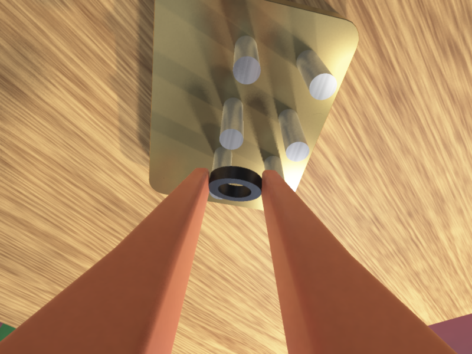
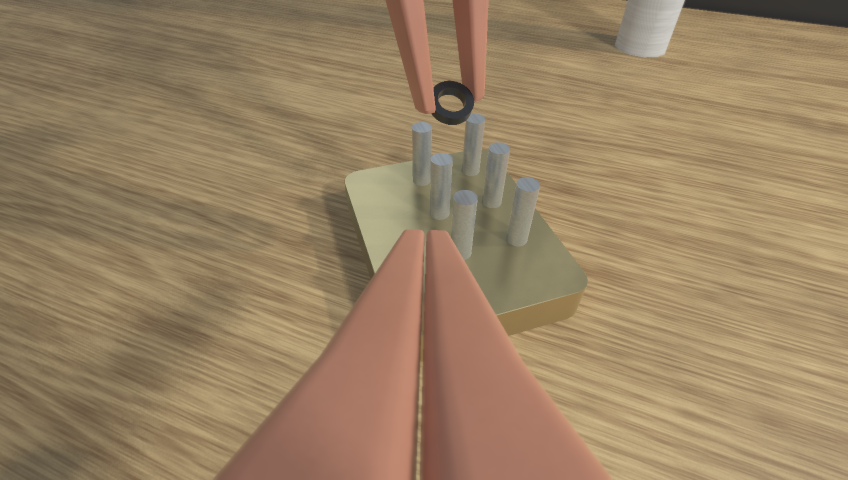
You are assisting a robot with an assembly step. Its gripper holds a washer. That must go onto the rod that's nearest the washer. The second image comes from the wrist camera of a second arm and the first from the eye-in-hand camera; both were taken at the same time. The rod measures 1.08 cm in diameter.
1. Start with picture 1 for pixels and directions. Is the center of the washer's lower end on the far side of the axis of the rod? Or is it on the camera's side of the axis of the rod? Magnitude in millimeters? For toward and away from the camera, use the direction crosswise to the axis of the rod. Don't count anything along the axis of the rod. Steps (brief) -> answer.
Picture 1: leading end at (236,178), rod at (231,139)
Picture 2: leading end at (449,106), rod at (441,158)
Let g be the gap along the axis, d the offset away from picture 1's camera, and s the offset to the right in picture 1
s ≈ 2.7 mm
In picture 1 it looks 14.5 mm out along the axis: 0.5 g + 0.87 d - 0.02 s = 14.5
In picture 2 it looks 23.3 mm out along the axis: 0.83 g - 0.49 d + 0.29 s = 23.3
Solving: g = 27.6 mm, d = 0.8 mm
Answer: 0.8 mm to the far side

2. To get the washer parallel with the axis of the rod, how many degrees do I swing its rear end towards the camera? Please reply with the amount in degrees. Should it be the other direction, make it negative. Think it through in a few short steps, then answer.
If it were straight, the washer would be seen about 37° from end-on
It's seen about 64° from end-on
Its rear end leans 64 - 37 = 27° away from the camera, so its leading end points towards the camera
Answer: 27

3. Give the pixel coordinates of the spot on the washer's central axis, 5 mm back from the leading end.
(234,190)

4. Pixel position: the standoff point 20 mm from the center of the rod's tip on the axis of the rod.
(229,164)

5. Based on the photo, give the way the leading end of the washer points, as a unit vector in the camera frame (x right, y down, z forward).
[0.11, -0.89, 0.45]

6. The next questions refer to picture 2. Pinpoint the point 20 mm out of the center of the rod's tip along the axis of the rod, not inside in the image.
(443,122)

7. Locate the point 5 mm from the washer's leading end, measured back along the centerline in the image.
(452,99)

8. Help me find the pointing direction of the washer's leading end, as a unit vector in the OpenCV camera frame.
[-0.14, 0.33, 0.93]

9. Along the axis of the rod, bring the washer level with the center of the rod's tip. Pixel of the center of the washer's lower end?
(447,158)

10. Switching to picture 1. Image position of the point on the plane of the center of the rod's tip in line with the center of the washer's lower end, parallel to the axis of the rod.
(237,141)
